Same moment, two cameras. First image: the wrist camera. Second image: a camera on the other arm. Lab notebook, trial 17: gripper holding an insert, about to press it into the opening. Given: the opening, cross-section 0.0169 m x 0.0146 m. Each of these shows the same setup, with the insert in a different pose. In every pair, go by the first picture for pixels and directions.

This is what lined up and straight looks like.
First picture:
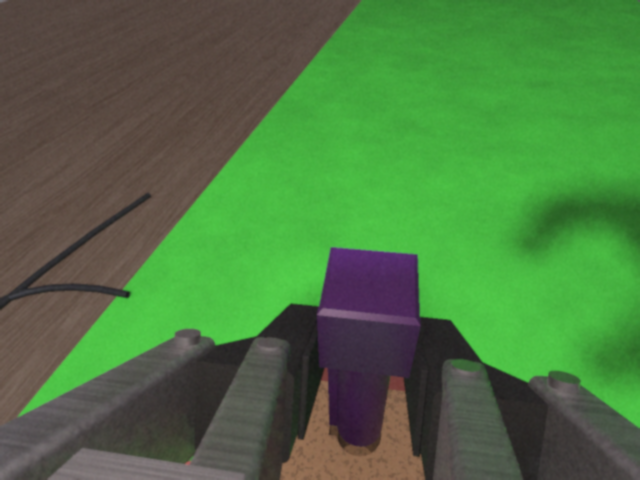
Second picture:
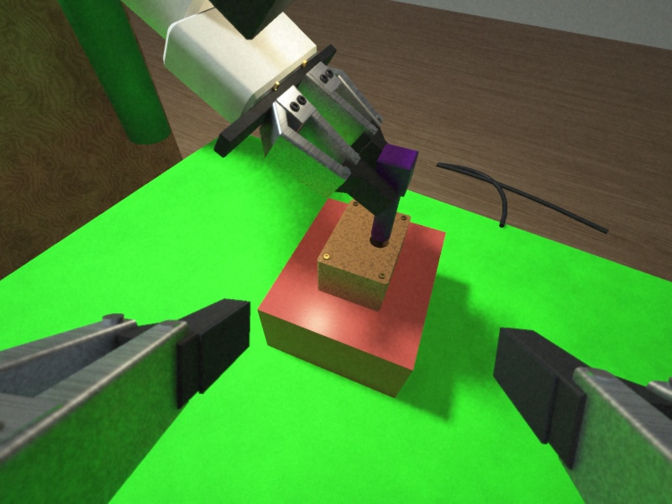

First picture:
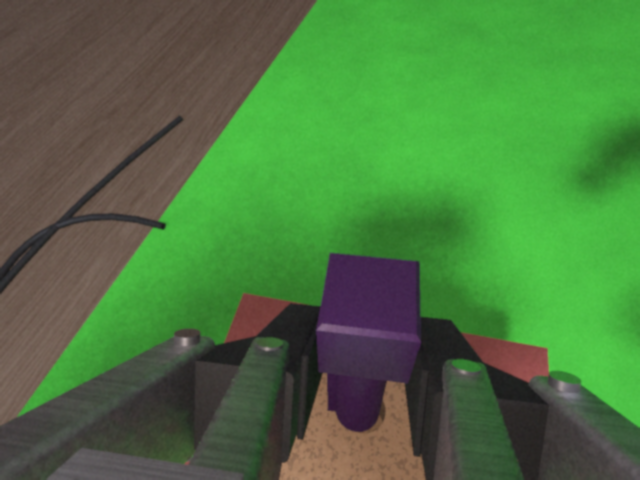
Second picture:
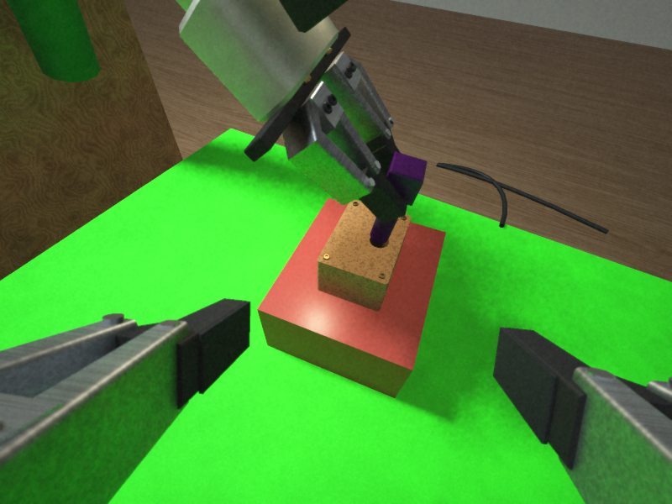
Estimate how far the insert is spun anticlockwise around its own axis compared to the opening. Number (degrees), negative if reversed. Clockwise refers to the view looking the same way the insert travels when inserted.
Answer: 6.0

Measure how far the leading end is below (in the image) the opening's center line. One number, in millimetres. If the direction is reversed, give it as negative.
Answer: 1

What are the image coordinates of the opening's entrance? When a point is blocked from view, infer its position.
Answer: (363, 409)

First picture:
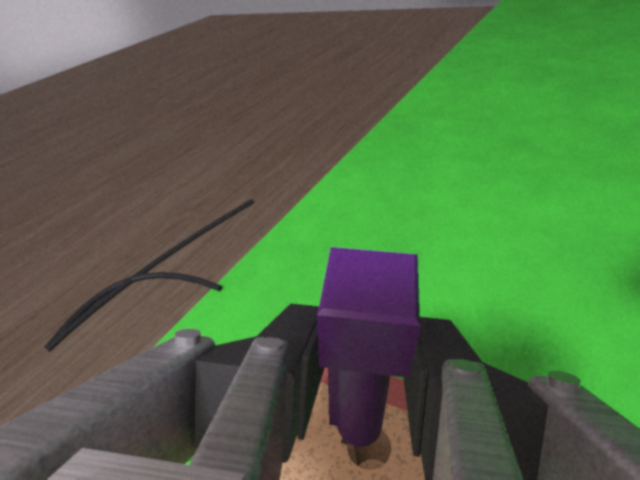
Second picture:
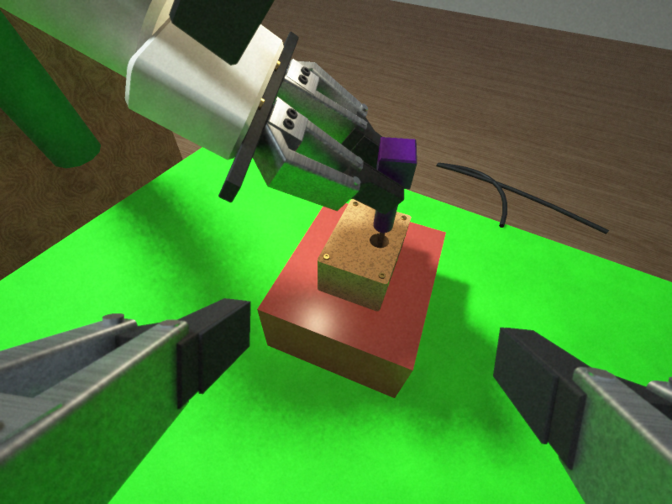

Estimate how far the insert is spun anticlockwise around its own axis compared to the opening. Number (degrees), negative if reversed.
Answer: 15.1

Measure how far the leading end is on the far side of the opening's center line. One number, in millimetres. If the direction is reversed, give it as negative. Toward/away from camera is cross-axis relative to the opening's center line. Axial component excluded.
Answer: 1

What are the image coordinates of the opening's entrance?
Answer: (369, 446)

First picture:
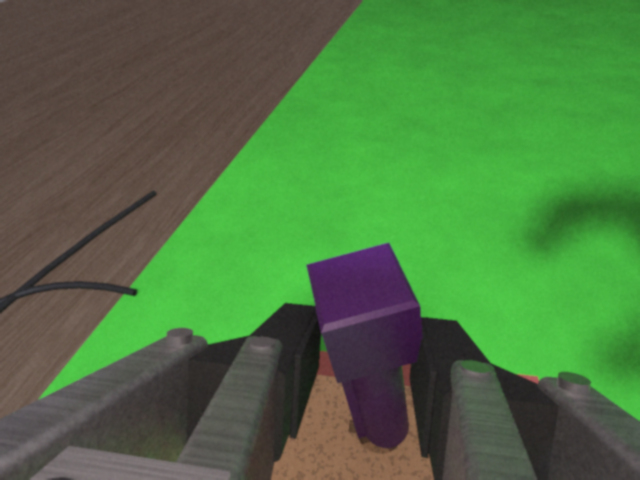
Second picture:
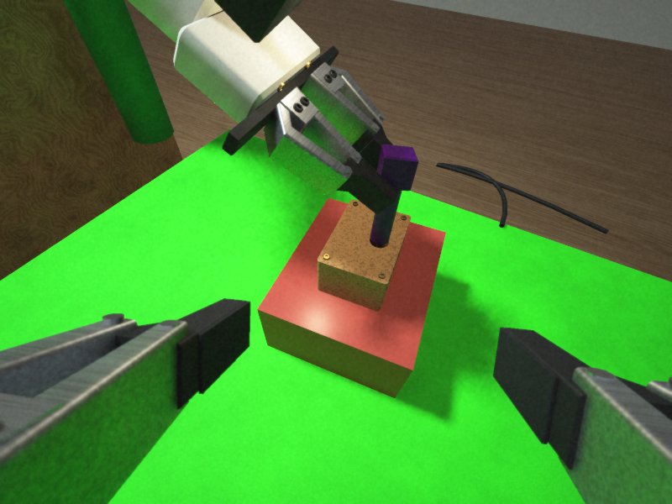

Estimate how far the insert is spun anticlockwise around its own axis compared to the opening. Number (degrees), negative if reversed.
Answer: 19.1

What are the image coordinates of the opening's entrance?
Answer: (379, 429)
